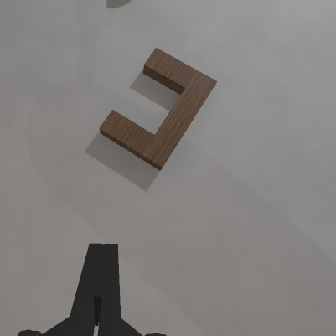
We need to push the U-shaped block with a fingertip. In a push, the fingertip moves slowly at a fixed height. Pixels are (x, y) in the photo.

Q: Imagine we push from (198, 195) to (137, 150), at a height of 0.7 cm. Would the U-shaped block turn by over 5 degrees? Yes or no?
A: Yes
